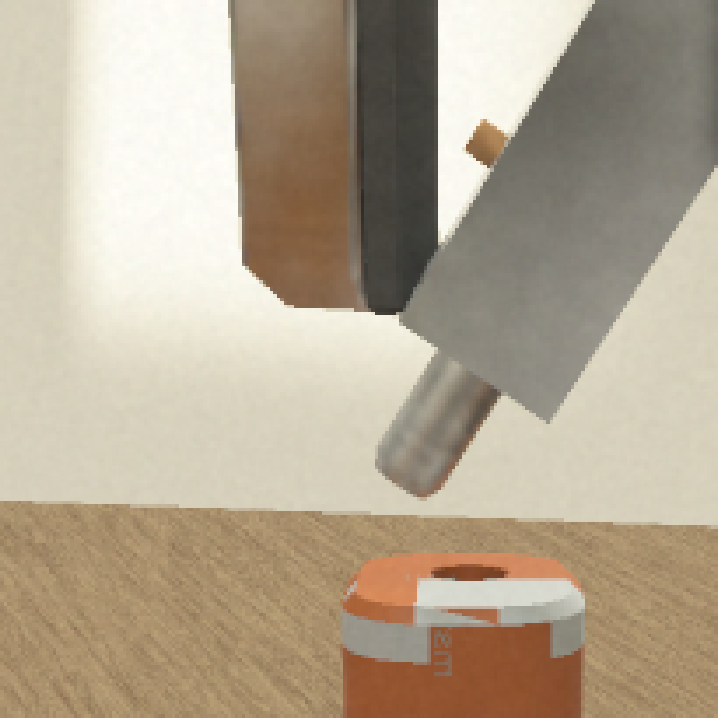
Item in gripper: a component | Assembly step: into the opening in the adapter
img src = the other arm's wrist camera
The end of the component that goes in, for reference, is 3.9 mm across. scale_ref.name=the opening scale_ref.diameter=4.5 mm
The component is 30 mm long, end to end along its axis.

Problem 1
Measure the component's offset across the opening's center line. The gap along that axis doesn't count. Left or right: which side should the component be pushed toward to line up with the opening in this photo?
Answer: right

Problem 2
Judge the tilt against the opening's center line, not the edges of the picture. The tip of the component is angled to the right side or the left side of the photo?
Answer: It is angled to the left side.

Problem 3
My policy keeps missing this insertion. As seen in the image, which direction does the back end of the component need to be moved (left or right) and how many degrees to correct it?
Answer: Left, 33 degrees

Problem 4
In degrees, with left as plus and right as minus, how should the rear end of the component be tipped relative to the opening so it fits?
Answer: +33°

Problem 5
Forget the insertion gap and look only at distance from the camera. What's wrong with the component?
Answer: Too close to the camera.

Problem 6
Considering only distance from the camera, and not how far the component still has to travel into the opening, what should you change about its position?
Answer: Move it farther from the camera

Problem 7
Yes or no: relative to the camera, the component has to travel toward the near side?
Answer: No
